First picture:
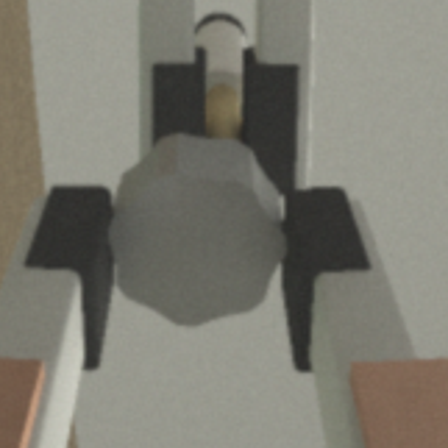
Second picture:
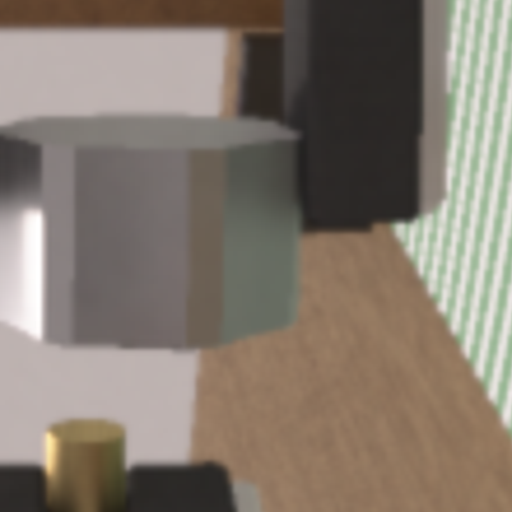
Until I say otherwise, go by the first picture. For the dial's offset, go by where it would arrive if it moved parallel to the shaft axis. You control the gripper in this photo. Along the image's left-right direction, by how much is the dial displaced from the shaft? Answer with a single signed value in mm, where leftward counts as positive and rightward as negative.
+5 mm
